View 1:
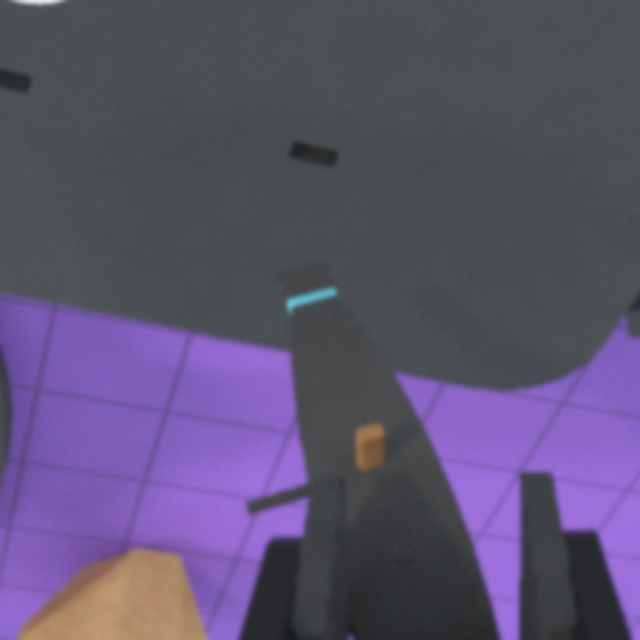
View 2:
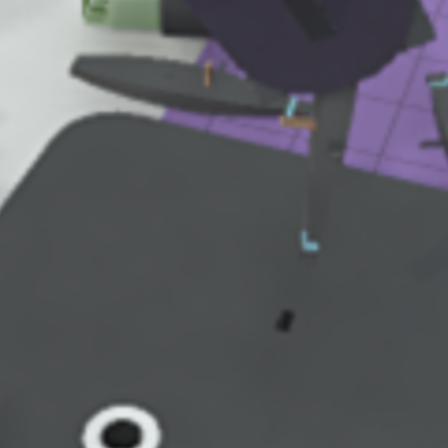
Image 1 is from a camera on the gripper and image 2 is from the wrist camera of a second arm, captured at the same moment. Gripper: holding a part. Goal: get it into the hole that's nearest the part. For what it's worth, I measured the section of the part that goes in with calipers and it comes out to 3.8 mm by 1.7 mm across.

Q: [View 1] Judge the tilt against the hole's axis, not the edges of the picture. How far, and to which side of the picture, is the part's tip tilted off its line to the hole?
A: 19° to the left

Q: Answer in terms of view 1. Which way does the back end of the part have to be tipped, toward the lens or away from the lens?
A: Toward the lens

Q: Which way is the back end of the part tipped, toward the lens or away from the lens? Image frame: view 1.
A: Away from the lens

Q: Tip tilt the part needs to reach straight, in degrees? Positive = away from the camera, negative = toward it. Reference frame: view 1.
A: +4°

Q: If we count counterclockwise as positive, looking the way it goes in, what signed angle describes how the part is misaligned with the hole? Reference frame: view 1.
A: 20°

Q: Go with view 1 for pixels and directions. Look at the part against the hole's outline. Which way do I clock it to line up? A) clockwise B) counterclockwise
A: A

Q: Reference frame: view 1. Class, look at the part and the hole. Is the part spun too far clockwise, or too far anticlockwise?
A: anticlockwise

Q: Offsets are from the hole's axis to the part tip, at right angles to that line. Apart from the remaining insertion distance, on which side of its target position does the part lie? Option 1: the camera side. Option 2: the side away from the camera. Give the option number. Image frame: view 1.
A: 2

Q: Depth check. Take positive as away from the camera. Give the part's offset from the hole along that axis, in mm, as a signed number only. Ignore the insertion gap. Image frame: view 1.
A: +2.3

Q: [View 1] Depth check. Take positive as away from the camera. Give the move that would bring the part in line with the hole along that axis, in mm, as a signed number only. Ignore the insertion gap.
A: -2.3
